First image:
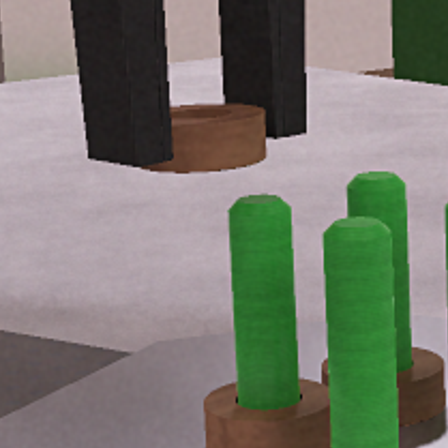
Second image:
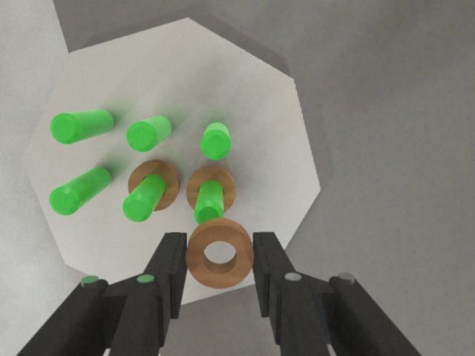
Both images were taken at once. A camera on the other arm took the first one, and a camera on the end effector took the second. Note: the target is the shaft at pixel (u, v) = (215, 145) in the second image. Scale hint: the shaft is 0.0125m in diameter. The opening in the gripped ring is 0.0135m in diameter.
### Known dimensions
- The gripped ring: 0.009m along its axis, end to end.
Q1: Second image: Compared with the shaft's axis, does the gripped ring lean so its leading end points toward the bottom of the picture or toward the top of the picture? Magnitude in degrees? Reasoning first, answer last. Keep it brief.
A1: Leading end at x=220, y=248
10 mm back along its center line: x=220, y=258
If it were straight, that would be at x=220, y=258
The difference has a component of 0.0 px toward the top of the picture
At about 2.43 px/mm, that's 0.0 / 2.43 = 0.0 mm
Its rear end leans asin(0.0 / 10) = 0° that way
Answer: 0°
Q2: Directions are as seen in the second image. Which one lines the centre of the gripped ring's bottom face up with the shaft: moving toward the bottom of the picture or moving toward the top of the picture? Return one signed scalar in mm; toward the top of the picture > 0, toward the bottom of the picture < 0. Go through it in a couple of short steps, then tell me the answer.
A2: Leading end at x=220, y=248, shaft at x=215, y=145
Gap along the axis ≈ 7.3 mm
Pushed straight on, it lands at x=220, y=241
Its miss has a component of 96.4 px toward the bottom of the picture
Scale that way ≈ 2.32 px/mm
Offset = 96.4 / 2.32 = 41.6 mm
Answer: 41.6
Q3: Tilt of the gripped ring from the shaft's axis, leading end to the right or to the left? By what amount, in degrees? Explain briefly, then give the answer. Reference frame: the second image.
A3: Leading end at x=220, y=248
10 mm back along its center line: x=220, y=258
If it were straight, that would be at x=220, y=258
The difference has a component of 0.0 px to the right
At about 2.6 px/mm, that's 0.0 / 2.6 = 0.0 mm
Its rear end leans asin(0.0 / 10) = 0° that way
Answer: 0°
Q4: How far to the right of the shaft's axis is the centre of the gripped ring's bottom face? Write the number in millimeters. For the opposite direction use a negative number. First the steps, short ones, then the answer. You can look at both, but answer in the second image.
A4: Leading end at x=220, y=248, shaft at x=215, y=145
Gap along the axis ≈ 7.3 mm
Pushed straight on, it lands at x=220, y=241
Its miss has a component of 3.1 px to the right
Scale that way ≈ 2.4 px/mm
Offset = 3.1 / 2.4 = 1.3 mm
Answer: 1.3
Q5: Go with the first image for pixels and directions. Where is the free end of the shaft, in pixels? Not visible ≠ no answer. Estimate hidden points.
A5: x=356, y=222
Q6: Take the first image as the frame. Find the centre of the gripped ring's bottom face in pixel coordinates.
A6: x=200, y=160
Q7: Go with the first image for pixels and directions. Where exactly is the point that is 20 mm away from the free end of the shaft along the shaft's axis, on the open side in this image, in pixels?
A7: x=352, y=113
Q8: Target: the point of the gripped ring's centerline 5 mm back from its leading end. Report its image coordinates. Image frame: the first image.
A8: x=199, y=135
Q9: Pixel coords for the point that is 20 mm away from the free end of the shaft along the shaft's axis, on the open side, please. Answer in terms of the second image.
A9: x=215, y=152
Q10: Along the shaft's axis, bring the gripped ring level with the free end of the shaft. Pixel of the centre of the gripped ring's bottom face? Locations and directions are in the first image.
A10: x=202, y=196
